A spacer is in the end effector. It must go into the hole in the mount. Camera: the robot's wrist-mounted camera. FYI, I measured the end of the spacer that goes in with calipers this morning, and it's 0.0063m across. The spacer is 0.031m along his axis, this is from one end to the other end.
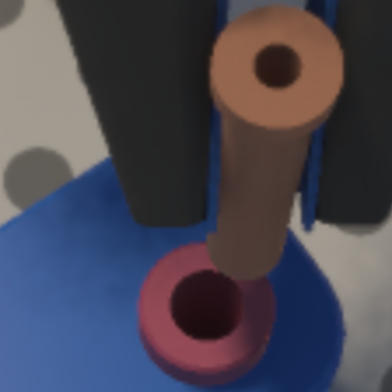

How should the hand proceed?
Move the spacer 2.2 mm left and 2.1 mm towards the camera. Then push it straight in.
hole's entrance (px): [207, 305]
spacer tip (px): [244, 243]
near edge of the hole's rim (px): [201, 341]
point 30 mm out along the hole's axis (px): [227, 166]
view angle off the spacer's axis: 21.4°
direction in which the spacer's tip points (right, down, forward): [0.00, 0.18, 0.98]
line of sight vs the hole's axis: 18.9°
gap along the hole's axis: 10.6 mm
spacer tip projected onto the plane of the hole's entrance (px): [236, 287]
